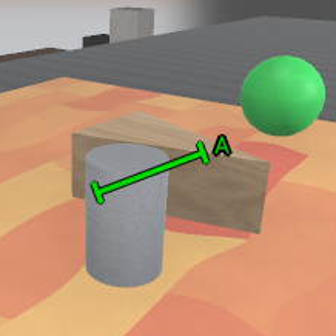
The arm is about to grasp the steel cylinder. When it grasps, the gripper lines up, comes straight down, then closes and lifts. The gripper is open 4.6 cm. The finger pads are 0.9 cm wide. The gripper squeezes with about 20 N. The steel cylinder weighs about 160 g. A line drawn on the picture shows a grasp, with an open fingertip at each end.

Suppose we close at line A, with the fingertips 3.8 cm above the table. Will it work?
No
